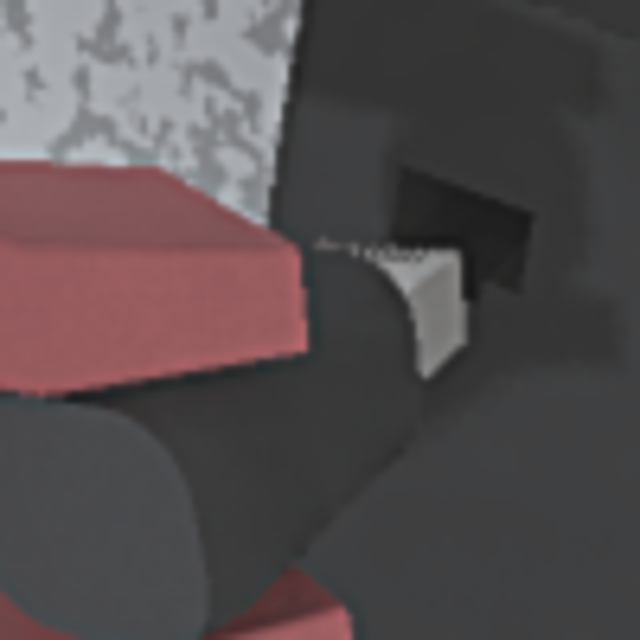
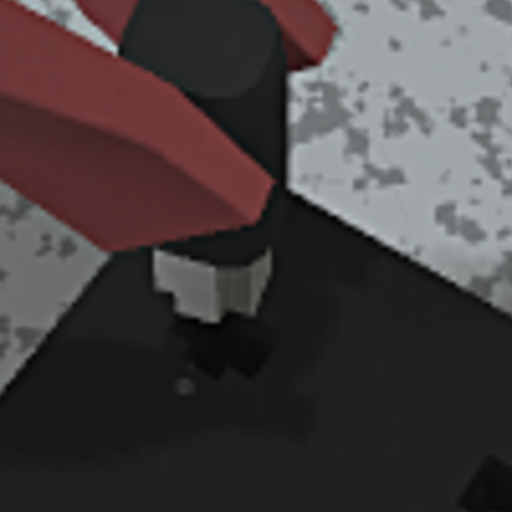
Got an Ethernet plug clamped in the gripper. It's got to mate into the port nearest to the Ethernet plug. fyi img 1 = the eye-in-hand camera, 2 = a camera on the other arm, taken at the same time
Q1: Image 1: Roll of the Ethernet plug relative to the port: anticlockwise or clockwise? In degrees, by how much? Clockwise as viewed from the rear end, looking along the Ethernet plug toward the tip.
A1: Anticlockwise, 15°
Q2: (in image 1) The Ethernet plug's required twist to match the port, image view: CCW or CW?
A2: CW
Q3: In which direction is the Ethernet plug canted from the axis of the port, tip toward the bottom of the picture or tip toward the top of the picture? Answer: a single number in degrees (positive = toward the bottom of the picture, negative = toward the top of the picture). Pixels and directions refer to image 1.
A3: +3
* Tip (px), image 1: (393, 290)
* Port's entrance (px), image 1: (459, 229)
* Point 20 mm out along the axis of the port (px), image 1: (366, 309)
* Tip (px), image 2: (214, 279)
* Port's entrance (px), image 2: (227, 332)
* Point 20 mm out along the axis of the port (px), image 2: (216, 249)
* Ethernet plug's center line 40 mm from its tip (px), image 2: (201, 73)
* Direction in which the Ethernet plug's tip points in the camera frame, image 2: [0.00, 0.61, 0.79]
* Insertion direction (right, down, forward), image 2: [0.03, 0.57, 0.82]
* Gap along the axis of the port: 13.9 mm
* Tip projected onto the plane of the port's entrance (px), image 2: (222, 335)
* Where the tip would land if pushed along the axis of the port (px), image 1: (455, 236)
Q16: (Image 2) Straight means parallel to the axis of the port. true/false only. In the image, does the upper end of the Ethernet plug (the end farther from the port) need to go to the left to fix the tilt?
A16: true
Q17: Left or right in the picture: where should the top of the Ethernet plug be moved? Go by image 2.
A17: Left
